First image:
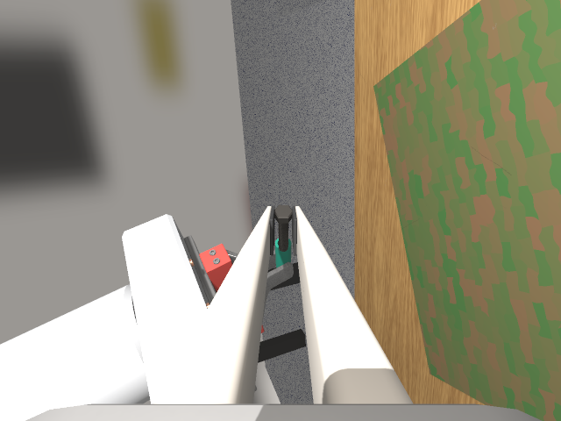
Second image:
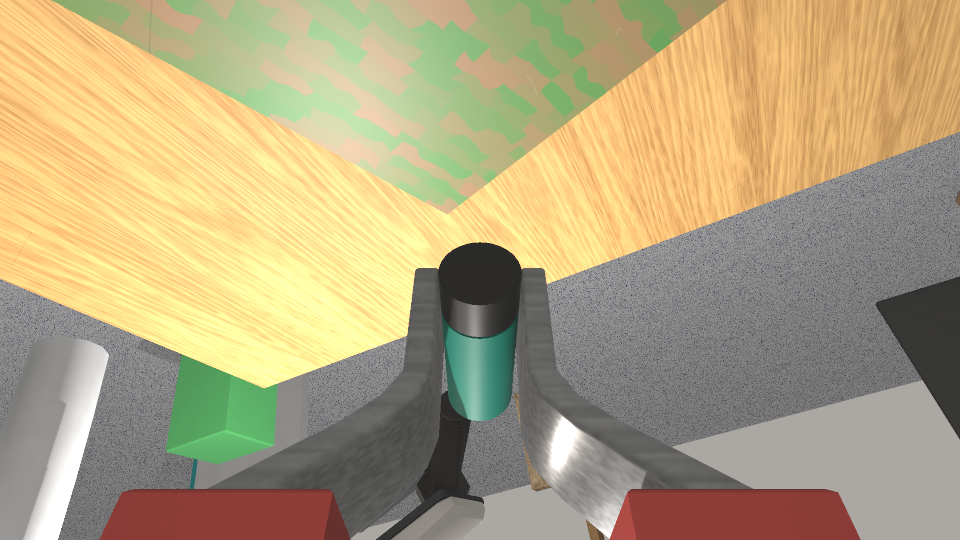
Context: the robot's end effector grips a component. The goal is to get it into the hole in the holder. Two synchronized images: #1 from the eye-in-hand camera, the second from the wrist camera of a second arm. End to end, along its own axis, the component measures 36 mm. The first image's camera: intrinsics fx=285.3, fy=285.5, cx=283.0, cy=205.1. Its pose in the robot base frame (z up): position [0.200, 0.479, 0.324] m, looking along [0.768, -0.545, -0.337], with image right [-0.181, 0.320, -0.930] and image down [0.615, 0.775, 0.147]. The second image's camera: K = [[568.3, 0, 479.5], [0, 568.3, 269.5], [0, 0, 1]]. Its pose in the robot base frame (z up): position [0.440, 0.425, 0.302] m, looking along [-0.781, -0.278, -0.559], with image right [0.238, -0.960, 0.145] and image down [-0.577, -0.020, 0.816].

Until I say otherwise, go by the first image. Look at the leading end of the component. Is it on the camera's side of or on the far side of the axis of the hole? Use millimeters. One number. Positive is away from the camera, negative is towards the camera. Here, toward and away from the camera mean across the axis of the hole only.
-4.4
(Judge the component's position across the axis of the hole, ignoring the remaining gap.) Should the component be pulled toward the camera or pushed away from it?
pushed
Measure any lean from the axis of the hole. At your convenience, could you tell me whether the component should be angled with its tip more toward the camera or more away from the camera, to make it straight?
Toward
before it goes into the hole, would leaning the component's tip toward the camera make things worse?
no
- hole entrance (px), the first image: [283, 243]
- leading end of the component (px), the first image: [283, 247]
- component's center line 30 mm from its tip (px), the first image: [283, 217]
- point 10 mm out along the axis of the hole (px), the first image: [283, 232]
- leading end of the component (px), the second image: [455, 403]
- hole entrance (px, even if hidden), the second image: [479, 391]
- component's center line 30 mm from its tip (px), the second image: [443, 483]
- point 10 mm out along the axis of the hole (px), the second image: [479, 419]
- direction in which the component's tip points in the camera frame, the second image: [0.11, -0.70, -0.71]
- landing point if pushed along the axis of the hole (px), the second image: [455, 402]
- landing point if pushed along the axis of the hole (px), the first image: [283, 248]
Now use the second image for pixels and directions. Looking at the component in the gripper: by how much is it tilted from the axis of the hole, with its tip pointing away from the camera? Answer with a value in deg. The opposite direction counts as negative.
3
